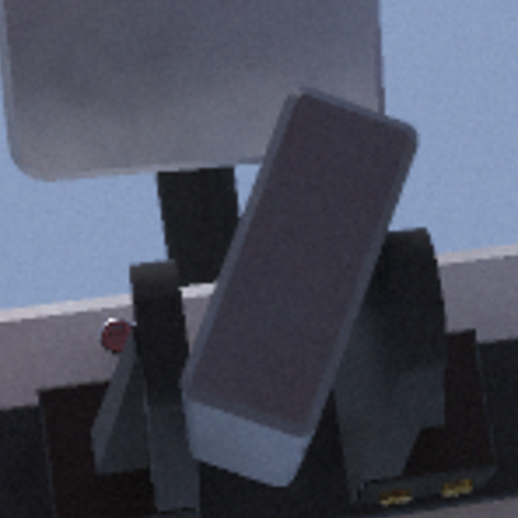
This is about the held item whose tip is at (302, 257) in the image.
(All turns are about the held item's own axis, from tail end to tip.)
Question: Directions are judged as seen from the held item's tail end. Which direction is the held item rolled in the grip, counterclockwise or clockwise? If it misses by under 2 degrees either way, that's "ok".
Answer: counterclockwise
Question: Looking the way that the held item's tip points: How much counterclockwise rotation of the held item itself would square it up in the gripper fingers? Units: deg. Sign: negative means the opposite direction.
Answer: -28
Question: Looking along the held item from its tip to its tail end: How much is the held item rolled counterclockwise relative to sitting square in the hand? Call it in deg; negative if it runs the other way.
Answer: -28
